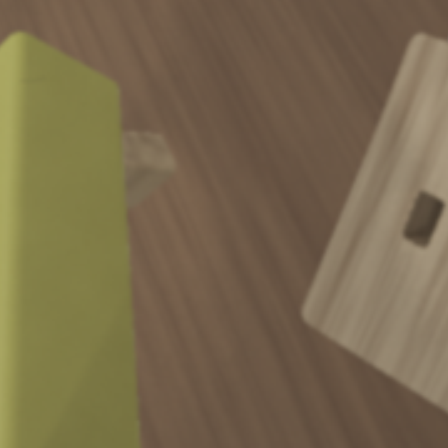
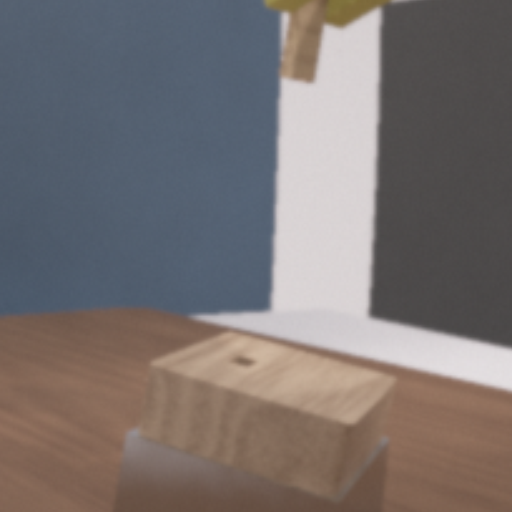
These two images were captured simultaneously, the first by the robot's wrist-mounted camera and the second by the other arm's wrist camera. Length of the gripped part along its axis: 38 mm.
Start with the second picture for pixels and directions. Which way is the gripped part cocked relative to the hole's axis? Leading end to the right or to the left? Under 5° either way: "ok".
ok
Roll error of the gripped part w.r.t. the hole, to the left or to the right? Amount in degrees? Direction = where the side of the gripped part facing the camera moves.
32° left
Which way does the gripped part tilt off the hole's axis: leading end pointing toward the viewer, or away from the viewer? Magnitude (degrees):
0°
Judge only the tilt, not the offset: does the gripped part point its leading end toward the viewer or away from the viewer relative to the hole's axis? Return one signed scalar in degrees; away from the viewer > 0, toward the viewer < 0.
0
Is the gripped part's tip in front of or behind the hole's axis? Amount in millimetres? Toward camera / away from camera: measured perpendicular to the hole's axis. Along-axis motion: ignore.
7 mm behind
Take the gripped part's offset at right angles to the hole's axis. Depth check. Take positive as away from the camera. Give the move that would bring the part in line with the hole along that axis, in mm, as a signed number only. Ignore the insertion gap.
-7
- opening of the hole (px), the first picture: (423, 219)
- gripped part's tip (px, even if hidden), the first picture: (146, 171)
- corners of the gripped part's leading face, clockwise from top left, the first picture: (117, 174), (160, 135), (177, 169), (132, 207)
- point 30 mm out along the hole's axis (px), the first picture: (347, 221)
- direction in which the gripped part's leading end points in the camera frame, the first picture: [0.73, 0.10, 0.68]
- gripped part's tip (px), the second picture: (296, 80)
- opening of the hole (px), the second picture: (243, 361)
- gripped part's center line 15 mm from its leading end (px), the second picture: (305, 30)
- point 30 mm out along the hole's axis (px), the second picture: (263, 262)
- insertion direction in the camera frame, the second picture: [-0.18, 0.96, 0.22]
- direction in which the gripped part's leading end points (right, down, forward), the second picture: [-0.16, 0.96, 0.22]
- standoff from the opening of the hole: 84 mm
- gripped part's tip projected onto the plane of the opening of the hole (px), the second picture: (243, 355)
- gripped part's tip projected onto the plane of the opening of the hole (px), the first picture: (425, 184)
